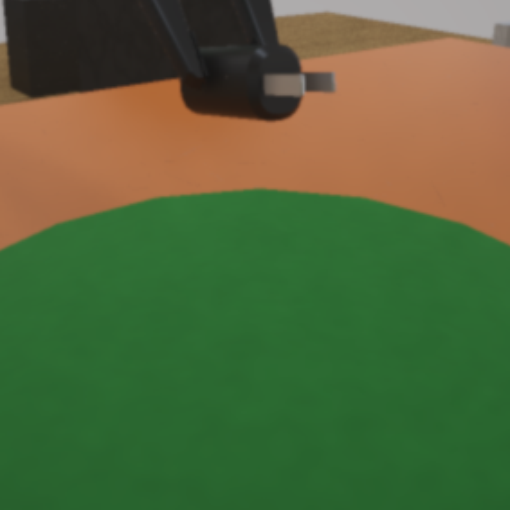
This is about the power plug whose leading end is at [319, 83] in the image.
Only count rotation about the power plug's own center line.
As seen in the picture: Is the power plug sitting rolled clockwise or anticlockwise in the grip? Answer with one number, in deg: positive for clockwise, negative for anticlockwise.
-7
